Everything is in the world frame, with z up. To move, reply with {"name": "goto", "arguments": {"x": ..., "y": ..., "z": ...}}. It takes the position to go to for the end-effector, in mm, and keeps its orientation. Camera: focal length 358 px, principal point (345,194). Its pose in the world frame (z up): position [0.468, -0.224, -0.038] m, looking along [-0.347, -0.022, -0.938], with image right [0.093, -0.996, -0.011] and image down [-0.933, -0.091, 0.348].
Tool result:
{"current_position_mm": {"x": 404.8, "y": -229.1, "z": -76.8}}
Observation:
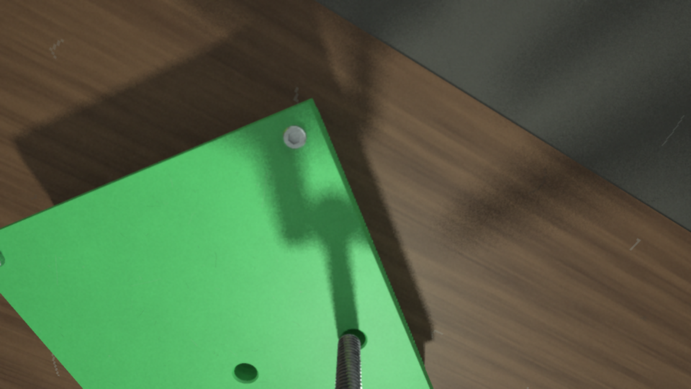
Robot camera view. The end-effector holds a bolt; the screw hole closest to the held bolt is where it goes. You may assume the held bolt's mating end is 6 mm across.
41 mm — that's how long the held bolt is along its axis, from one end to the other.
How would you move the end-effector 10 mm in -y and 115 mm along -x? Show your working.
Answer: Now at {"x": 404.8, "y": -229.1, "z": -76.8}
Move by {"x": -115.0, "y": -10.0, "z": 0.0}
x: 404.8 - 115.0 = 289.8
y: -229.1 - 10.0 = -239.1
z: -76.8 + 0.0 = -76.8
=> {"name": "goto", "arguments": {"x": 289.8, "y": -239.1, "z": -76.8}}
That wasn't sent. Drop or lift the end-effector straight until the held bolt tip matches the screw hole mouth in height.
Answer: {"name": "goto", "arguments": {"x": 404.8, "y": -229.1, "z": -78.0}}
